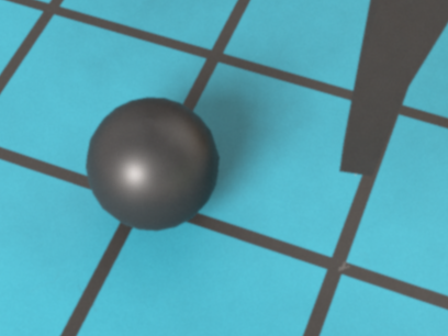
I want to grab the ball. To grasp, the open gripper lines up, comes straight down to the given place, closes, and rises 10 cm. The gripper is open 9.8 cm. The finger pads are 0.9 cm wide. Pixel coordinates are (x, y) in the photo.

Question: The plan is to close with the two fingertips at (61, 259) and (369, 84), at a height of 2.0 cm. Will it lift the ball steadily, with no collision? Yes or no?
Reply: No
